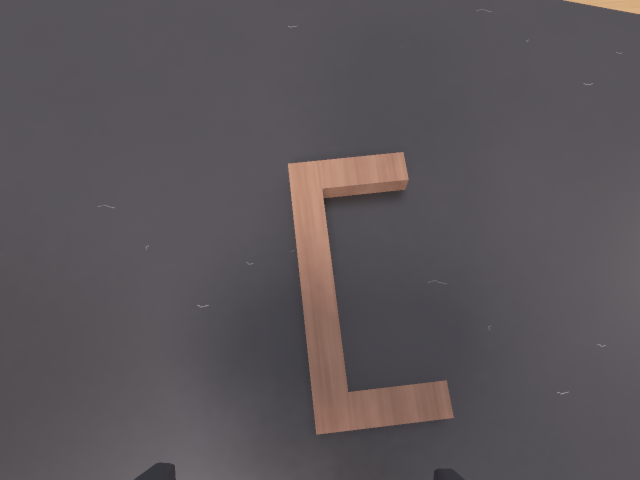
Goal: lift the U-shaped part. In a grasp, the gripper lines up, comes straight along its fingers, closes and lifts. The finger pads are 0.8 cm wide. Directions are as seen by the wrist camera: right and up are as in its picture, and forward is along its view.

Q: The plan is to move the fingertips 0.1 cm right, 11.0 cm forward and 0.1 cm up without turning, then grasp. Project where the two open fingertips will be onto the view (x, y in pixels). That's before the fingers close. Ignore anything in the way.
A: (243, 363) and (382, 366)

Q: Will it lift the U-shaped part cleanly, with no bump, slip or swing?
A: No

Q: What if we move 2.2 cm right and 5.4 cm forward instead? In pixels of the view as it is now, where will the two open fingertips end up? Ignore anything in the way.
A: (282, 405) and (464, 409)

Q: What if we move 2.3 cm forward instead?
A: (197, 439) and (416, 443)

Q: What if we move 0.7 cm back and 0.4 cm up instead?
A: (166, 470) and (439, 476)

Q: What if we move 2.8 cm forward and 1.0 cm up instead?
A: (201, 399) and (412, 403)
